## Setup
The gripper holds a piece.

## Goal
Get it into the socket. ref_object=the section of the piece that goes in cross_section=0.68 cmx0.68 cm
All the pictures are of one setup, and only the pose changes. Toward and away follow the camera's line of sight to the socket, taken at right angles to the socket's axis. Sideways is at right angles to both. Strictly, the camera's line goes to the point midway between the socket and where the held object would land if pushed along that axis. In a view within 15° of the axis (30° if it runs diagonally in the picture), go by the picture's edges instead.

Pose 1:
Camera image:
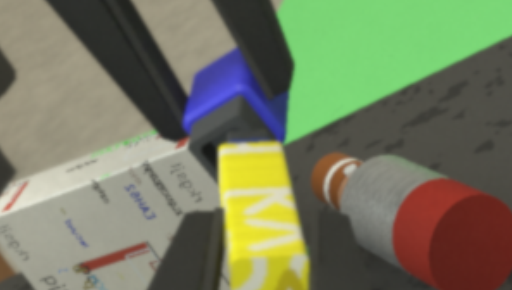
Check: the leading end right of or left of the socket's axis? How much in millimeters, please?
right, 2.5 mm

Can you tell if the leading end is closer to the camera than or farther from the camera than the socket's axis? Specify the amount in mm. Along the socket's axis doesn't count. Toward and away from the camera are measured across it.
closer, 2.7 mm

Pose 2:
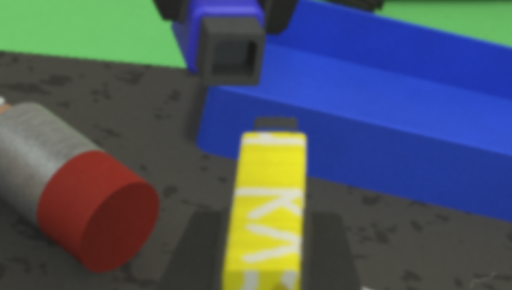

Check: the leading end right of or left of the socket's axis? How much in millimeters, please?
right, 0.7 mm

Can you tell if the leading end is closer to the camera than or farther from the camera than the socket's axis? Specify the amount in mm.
closer, 1.2 mm

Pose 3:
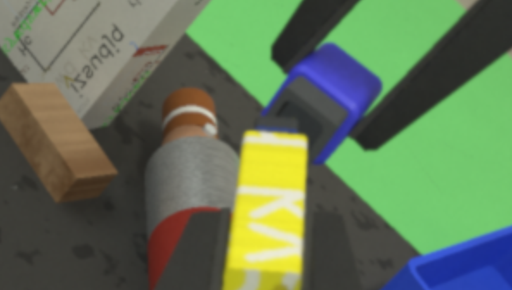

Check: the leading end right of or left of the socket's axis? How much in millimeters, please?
left, 2.0 mm

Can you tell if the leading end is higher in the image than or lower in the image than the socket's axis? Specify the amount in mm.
higher, 0.1 mm
